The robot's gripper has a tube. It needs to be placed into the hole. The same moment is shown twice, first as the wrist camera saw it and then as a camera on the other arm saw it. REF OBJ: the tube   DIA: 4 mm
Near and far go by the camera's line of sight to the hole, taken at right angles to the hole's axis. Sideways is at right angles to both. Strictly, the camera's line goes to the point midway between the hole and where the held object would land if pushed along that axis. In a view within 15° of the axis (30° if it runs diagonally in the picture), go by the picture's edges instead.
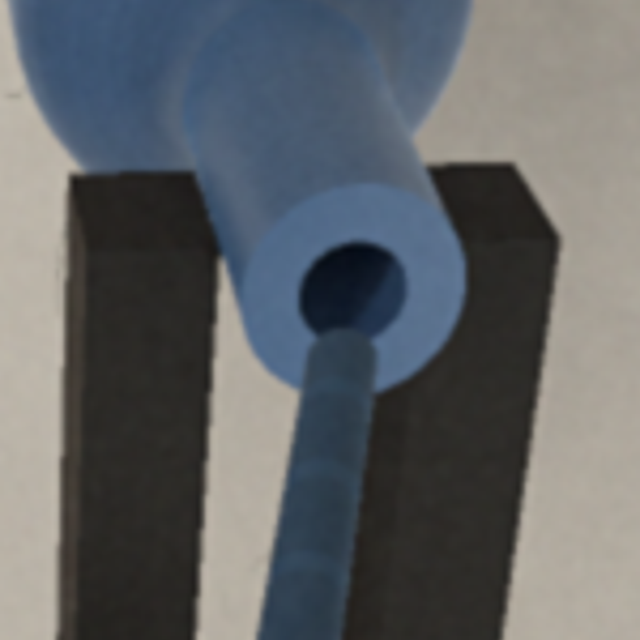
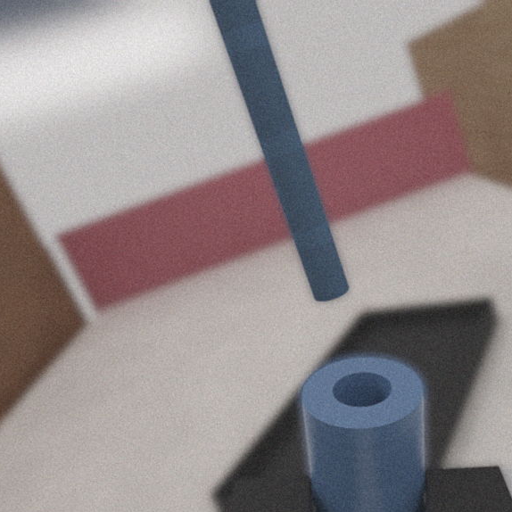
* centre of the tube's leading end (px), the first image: [342, 361]
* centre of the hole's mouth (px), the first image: [352, 294]
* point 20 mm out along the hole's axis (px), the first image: [411, 454]
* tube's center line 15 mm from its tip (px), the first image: [322, 489]
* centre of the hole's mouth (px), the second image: [362, 388]
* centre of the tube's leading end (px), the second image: [331, 293]
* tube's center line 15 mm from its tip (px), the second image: [285, 157]
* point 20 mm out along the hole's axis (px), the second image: [350, 216]
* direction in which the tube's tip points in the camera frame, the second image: [0.28, 0.90, 0.34]
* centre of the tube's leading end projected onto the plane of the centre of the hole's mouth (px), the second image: [339, 383]
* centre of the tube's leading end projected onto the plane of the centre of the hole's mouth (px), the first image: [312, 275]
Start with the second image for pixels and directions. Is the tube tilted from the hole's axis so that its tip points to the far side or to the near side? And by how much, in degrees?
1° to the near side
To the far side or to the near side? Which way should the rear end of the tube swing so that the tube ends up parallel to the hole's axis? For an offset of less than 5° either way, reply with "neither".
neither
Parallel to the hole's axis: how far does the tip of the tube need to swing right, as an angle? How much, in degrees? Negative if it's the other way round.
-13
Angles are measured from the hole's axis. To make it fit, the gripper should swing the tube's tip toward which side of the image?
Left
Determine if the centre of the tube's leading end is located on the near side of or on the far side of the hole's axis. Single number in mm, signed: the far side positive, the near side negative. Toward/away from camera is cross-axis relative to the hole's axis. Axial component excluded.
+1.3
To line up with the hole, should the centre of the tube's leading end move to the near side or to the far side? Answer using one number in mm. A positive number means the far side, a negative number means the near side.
-1.3
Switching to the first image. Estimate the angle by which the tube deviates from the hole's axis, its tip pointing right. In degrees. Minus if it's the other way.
+12
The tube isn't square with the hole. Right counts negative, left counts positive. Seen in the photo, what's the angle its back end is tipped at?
12°
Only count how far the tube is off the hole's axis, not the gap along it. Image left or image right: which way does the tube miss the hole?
Image left
